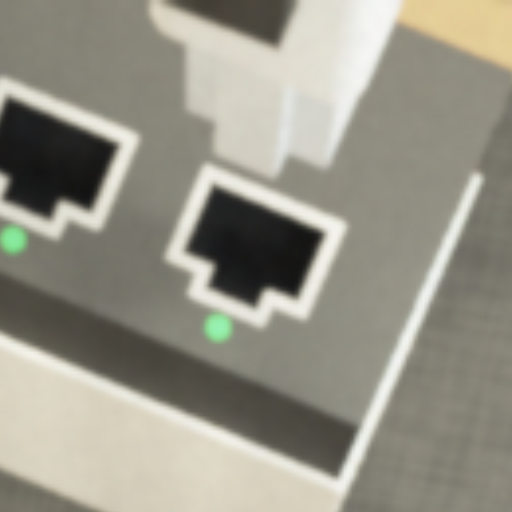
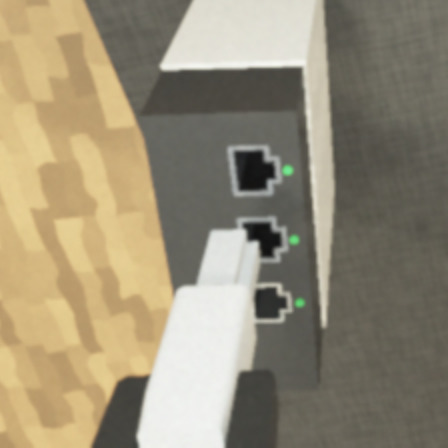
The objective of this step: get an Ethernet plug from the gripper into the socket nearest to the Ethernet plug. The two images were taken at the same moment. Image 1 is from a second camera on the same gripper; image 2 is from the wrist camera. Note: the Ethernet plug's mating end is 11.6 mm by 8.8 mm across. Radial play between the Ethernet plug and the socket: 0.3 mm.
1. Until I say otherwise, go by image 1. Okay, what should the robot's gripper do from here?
It's lined up and straight, so guide it straight in.
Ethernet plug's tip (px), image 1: [273, 99]
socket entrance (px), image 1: [255, 242]
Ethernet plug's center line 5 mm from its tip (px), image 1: [277, 63]
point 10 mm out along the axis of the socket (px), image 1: [260, 192]
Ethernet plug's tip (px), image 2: [231, 251]
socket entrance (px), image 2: [250, 170]
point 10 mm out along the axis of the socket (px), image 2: [244, 200]
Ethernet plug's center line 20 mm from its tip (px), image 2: [211, 337]
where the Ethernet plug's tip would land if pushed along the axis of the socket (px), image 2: [250, 170]
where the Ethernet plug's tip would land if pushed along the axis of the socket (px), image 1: [257, 242]
